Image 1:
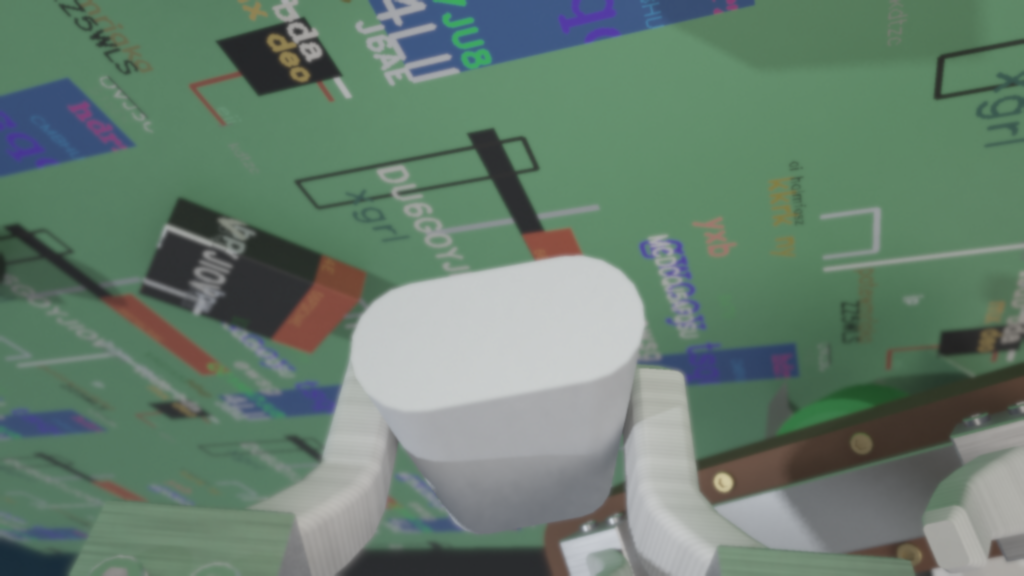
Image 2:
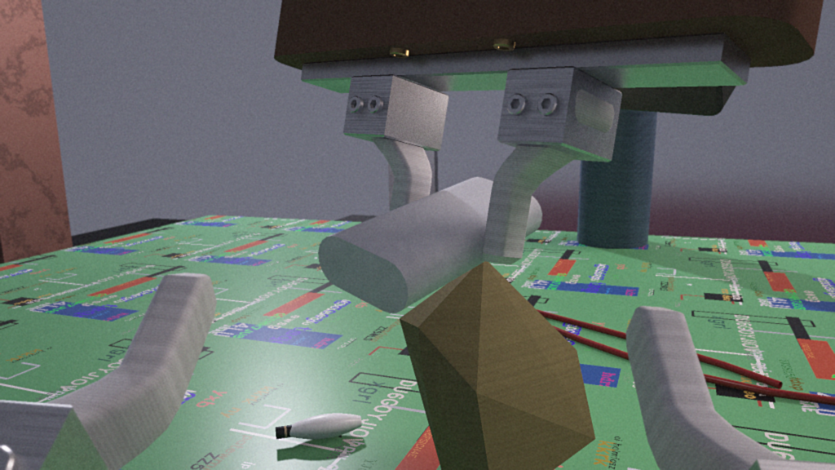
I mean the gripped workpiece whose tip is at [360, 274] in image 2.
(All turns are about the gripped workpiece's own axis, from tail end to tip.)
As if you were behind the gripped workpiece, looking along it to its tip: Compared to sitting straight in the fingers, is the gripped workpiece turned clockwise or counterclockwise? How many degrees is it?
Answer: counterclockwise, 14°
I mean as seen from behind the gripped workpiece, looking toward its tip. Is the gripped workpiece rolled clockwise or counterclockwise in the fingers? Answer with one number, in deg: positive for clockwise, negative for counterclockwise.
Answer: -14
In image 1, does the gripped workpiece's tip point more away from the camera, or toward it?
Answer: away
